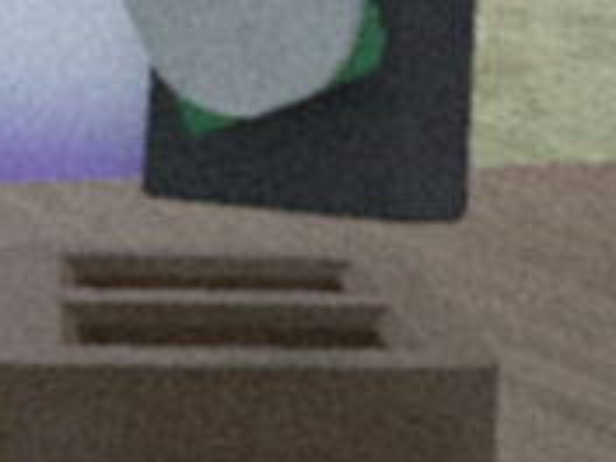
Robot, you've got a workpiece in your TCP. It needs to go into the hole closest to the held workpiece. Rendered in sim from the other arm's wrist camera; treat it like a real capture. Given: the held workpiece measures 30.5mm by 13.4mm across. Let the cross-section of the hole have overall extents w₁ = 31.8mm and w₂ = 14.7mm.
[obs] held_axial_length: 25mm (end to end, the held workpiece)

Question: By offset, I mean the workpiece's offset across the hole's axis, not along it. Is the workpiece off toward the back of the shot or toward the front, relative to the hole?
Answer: Toward the front
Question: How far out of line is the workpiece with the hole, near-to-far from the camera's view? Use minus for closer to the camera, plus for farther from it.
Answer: -5.3 mm
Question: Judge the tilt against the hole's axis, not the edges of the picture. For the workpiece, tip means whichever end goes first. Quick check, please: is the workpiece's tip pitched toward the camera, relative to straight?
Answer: Yes
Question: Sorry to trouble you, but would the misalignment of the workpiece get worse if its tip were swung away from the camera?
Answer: No
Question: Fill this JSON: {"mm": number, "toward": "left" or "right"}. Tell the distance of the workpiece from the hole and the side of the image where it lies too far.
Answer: {"mm": 6.0, "toward": "right"}
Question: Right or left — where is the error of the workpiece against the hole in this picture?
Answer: Right
